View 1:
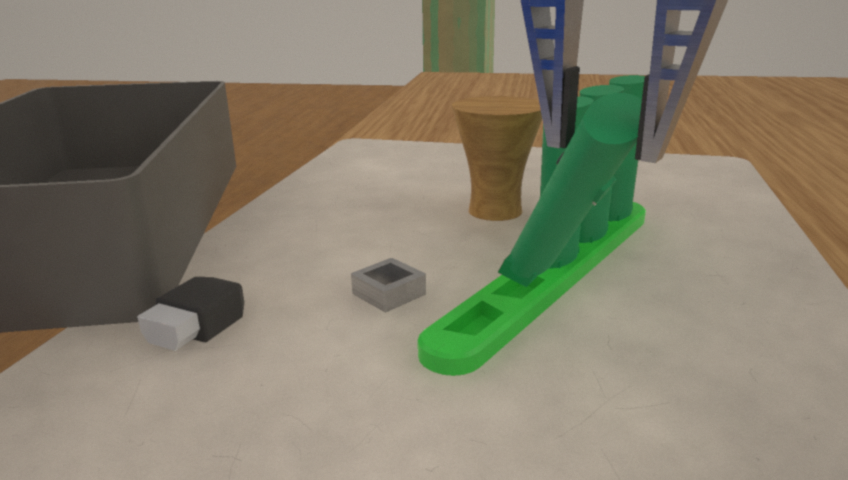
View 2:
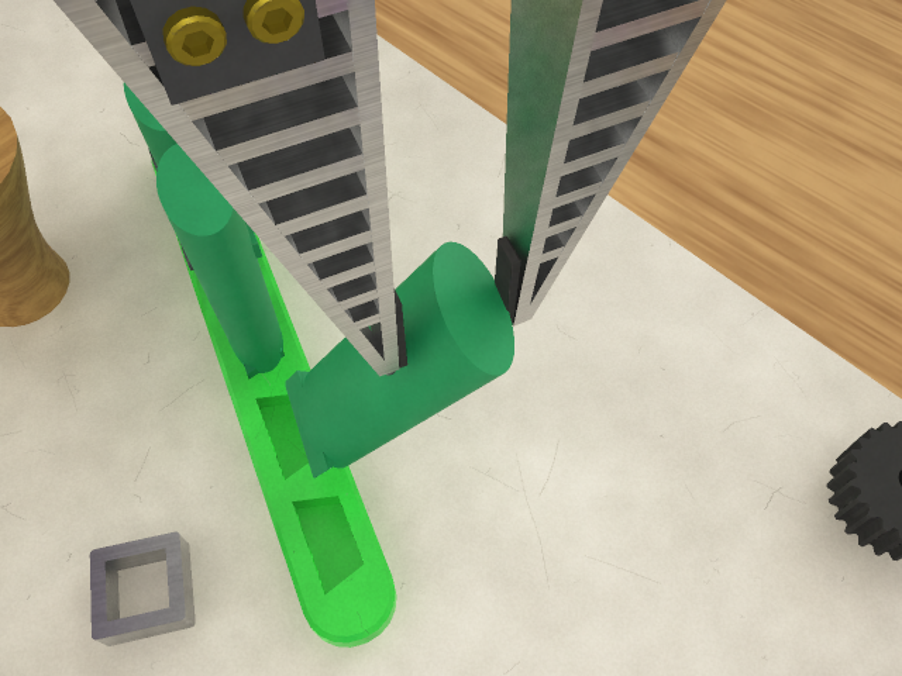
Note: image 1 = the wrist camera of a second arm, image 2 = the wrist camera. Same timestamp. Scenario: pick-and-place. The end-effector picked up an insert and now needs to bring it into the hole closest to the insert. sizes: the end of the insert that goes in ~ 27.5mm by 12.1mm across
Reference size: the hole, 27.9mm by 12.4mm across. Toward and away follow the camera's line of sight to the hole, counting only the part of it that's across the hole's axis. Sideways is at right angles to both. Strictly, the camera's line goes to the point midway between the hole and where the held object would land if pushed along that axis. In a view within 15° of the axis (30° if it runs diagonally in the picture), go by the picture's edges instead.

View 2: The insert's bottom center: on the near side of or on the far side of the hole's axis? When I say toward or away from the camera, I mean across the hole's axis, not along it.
Near side
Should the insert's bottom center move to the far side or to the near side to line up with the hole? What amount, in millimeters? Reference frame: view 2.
Far side, 9.2 mm
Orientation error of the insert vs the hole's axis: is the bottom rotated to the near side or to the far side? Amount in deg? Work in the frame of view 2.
Far side, 16 degrees
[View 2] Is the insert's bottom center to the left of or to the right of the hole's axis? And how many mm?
Right, 7.5 mm
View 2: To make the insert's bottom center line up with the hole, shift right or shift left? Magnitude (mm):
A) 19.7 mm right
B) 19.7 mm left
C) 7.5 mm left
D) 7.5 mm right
C
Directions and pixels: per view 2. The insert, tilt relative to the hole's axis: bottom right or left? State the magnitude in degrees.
Left, 28 degrees
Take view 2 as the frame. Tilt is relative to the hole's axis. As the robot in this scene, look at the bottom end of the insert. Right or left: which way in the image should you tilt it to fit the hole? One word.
right
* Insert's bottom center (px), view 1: [527, 264]
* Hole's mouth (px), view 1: [520, 285]
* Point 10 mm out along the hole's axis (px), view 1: [521, 263]
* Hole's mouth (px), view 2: [290, 430]
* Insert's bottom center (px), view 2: [317, 426]
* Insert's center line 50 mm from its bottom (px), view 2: [407, 358]
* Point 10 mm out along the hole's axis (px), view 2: [284, 416]
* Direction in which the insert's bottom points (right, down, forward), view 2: [-0.53, 0.39, 0.76]
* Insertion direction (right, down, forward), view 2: [0.00, 0.49, 0.87]
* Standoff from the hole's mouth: 15.5 mm
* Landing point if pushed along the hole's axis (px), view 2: [325, 447]
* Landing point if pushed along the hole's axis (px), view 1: [526, 298]
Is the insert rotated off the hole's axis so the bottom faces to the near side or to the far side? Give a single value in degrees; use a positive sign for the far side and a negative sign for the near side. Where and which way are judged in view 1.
27
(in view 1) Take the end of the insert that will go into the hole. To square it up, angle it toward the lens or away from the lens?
Toward the lens
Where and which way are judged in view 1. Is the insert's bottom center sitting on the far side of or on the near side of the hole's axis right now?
Near side
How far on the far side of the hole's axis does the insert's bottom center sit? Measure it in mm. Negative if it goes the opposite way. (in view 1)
-11.6
